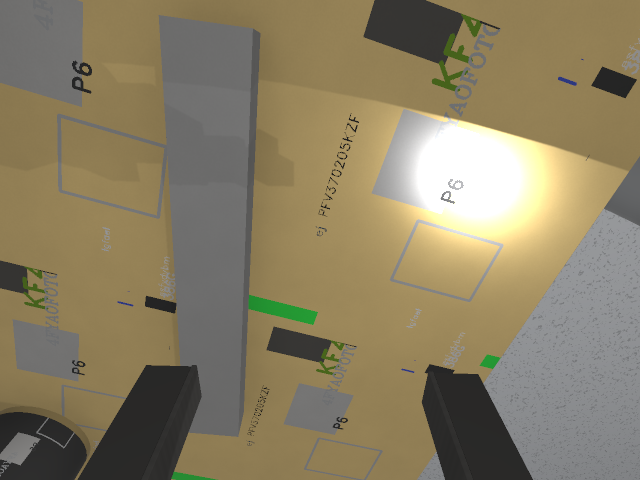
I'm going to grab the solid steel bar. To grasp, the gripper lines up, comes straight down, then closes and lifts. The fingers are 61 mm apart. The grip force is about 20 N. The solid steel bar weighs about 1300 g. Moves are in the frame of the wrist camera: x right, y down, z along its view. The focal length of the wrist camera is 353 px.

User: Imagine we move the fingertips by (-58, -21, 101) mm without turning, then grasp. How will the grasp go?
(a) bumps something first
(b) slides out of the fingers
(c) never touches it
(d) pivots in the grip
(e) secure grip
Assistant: e
